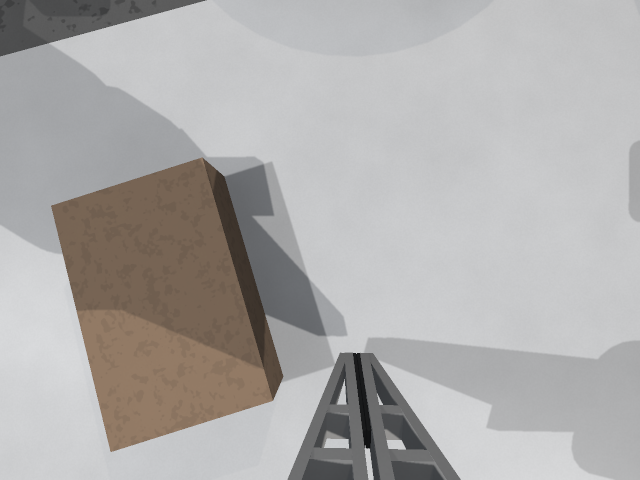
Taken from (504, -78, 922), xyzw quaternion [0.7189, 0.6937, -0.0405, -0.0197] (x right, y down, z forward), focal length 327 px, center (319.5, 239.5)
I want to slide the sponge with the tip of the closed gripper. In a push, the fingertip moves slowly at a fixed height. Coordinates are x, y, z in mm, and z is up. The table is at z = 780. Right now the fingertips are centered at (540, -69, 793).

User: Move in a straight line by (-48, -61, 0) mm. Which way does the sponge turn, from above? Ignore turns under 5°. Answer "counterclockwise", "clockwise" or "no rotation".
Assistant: counterclockwise

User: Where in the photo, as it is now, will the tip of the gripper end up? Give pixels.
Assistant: (199, 242)

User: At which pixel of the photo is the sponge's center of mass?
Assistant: (174, 296)
